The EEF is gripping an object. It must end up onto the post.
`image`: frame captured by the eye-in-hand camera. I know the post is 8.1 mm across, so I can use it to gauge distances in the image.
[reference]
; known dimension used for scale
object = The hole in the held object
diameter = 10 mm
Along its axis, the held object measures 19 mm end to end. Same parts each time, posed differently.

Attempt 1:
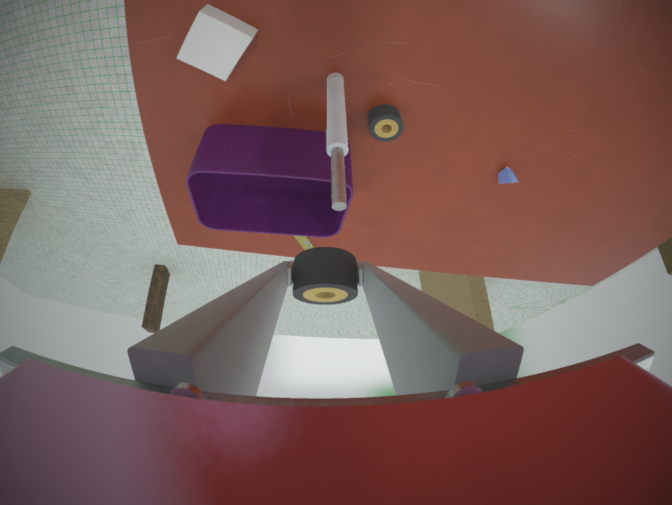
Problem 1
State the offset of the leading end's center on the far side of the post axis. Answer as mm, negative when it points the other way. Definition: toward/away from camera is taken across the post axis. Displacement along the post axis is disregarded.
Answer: 6.9
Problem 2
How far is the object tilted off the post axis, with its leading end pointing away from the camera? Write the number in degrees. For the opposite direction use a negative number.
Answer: -2
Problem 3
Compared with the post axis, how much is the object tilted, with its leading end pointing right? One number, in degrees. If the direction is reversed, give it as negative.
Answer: 0
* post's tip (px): [339, 206]
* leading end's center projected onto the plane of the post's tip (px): [325, 214]

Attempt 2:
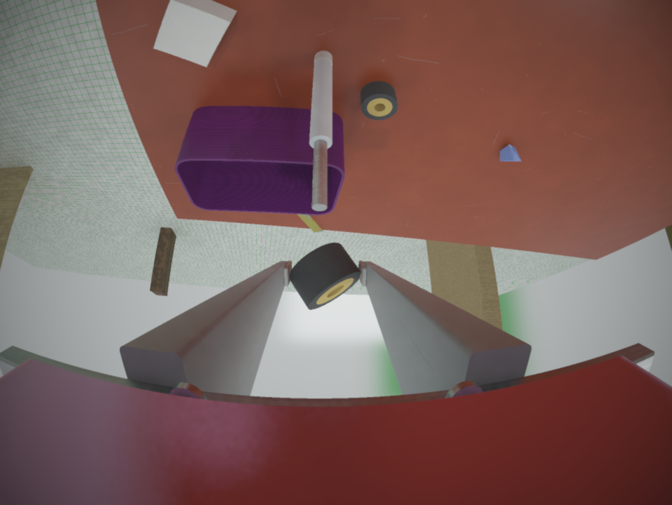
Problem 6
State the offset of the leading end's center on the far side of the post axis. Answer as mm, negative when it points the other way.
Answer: 5.7
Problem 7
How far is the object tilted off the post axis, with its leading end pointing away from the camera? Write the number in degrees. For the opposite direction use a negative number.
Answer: 5
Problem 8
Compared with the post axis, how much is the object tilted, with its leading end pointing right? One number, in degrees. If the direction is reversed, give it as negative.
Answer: -32
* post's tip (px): [319, 207]
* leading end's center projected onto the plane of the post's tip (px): [315, 212]

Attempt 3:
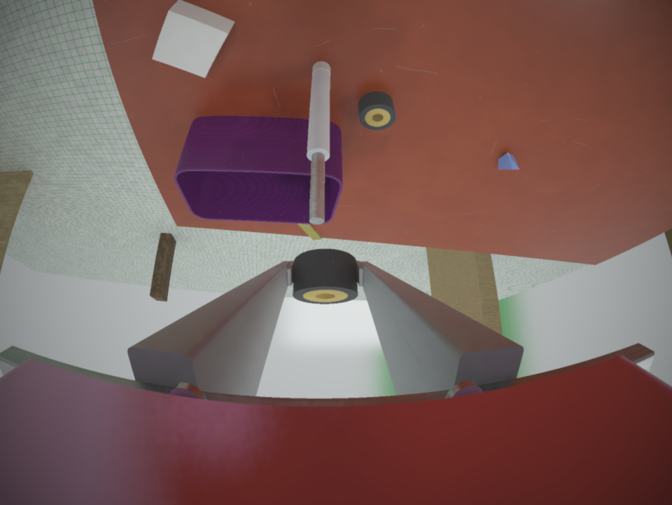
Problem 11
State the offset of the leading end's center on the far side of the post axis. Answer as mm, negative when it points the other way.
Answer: 1.7
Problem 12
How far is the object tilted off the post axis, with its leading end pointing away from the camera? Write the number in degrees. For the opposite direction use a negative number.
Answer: 3
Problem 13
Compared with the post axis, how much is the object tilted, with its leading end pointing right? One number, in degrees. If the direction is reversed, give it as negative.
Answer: 0
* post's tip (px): [316, 221]
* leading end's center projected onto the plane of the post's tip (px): [325, 222]

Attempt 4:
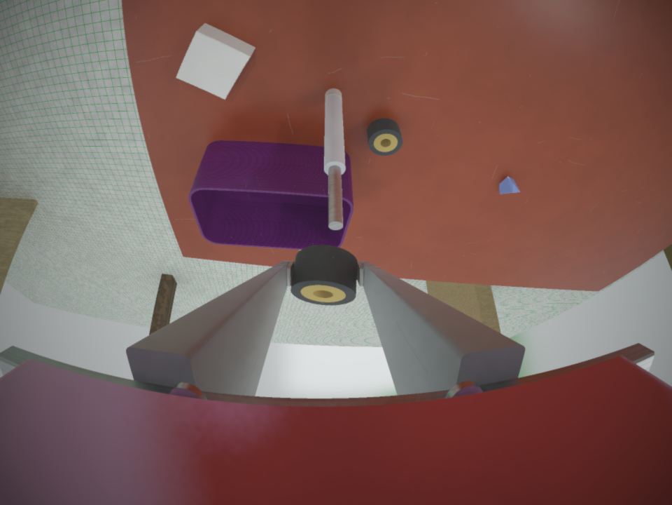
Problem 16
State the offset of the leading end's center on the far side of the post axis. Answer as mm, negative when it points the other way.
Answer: -0.7
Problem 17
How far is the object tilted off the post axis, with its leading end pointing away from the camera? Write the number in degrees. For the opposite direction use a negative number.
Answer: -1
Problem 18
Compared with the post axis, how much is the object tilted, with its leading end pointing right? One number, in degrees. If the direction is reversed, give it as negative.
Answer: 5
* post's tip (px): [335, 225]
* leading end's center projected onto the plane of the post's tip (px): [326, 225]

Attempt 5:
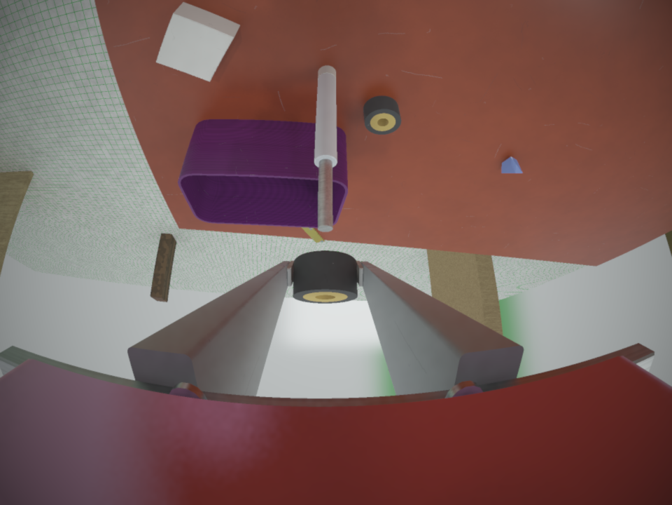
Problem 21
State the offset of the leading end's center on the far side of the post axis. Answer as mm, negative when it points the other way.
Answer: 0.0
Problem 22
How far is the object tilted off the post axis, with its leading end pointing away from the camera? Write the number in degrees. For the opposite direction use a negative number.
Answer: 0
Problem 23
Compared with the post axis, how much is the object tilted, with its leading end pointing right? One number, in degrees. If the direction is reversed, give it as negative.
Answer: 0
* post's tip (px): [325, 228]
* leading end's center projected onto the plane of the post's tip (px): [325, 228]

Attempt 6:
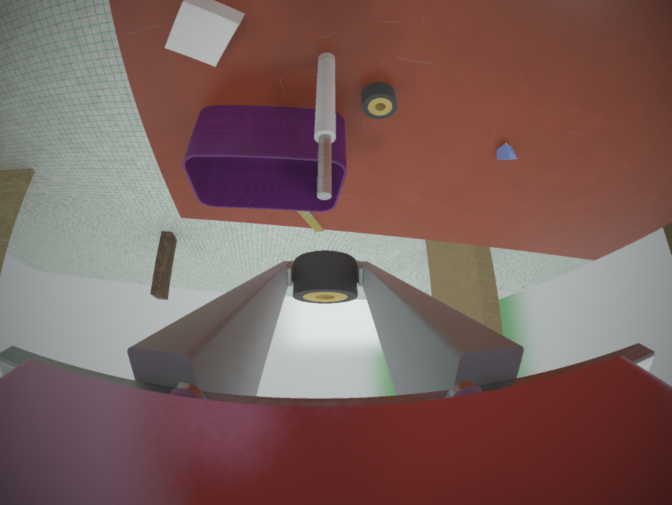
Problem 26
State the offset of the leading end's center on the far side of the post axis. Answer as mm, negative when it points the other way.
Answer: 0.4
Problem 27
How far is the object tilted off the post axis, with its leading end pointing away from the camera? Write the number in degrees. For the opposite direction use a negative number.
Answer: 0
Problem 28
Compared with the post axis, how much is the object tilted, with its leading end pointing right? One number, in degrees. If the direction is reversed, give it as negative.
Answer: 0
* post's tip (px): [324, 196]
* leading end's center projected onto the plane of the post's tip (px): [325, 196]

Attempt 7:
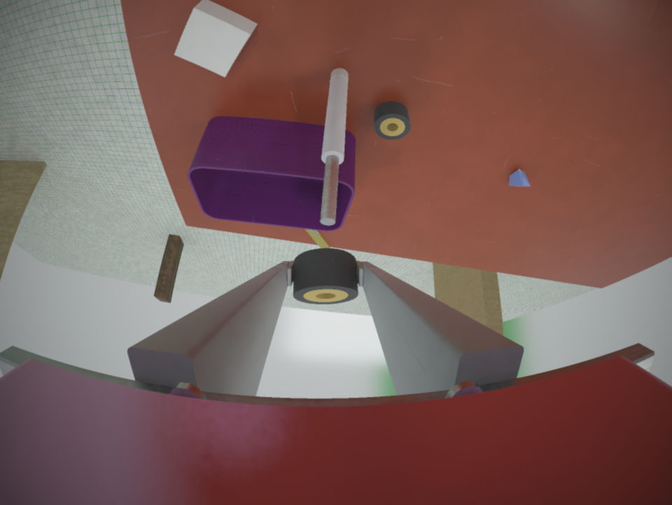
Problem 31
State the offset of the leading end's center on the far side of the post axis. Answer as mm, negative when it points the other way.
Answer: 2.2
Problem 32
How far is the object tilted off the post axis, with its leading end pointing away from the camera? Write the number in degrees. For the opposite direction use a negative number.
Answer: 1
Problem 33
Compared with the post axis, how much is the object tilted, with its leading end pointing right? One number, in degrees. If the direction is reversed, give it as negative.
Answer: -5
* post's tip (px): [327, 221]
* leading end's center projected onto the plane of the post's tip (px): [327, 223]

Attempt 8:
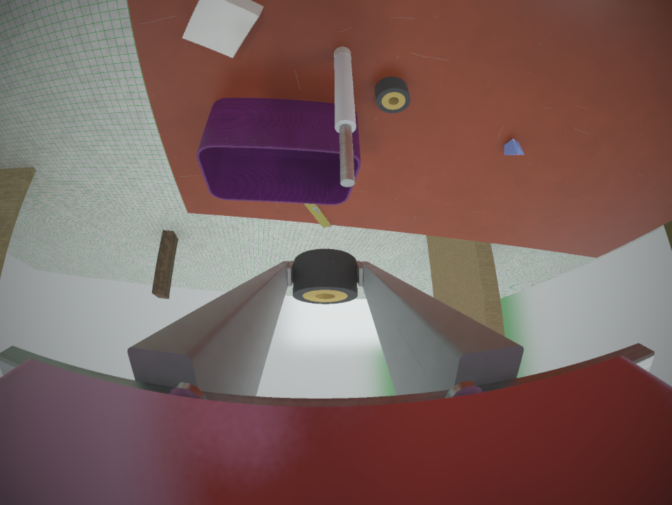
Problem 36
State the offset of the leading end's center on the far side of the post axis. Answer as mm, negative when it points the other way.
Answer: 1.5
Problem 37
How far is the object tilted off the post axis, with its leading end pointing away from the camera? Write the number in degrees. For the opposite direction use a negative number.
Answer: 3
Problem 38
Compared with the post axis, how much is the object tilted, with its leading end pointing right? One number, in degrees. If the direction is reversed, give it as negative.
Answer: 0
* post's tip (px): [347, 183]
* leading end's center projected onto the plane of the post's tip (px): [325, 184]
